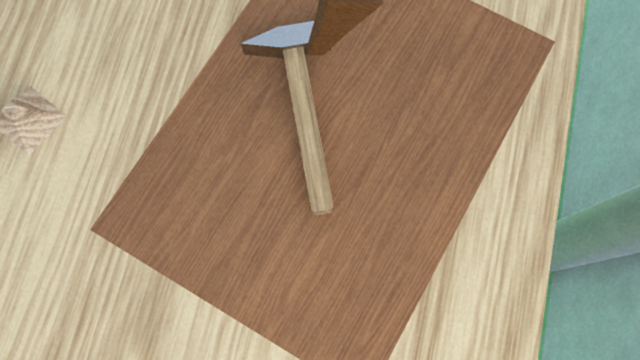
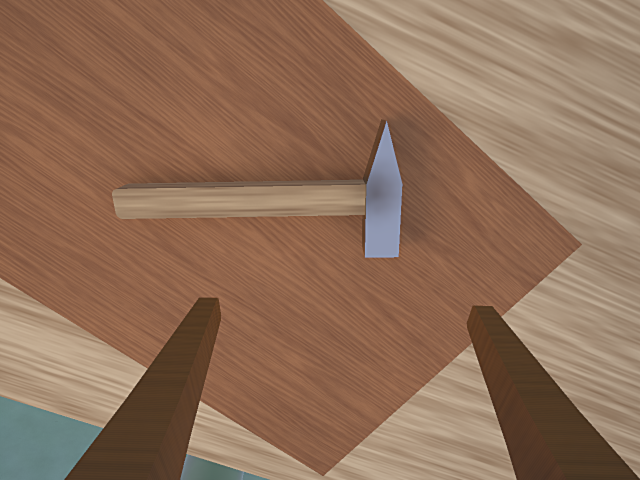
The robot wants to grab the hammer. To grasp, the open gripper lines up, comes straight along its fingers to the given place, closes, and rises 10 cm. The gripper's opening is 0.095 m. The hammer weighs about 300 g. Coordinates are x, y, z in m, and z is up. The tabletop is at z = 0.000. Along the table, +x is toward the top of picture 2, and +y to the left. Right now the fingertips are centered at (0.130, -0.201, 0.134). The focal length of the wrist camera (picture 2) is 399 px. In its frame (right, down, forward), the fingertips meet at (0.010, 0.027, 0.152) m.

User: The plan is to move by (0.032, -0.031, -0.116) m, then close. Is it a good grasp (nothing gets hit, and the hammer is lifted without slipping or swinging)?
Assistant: Yes.
